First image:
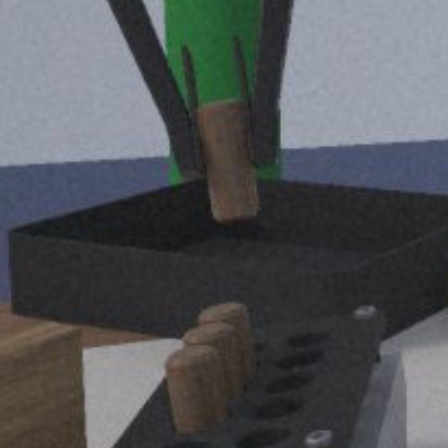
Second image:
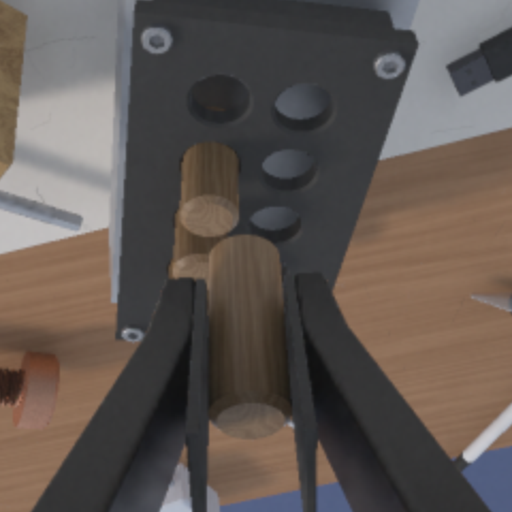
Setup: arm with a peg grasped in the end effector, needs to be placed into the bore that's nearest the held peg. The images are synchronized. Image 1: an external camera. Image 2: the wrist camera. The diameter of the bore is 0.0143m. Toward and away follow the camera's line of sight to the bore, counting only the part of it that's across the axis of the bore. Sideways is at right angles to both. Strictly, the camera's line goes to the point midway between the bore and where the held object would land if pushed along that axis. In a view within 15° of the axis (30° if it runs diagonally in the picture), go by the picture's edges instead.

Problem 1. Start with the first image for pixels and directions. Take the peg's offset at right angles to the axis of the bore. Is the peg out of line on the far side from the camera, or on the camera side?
On the camera side, 5 mm.

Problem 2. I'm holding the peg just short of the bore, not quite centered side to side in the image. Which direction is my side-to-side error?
Rightward.
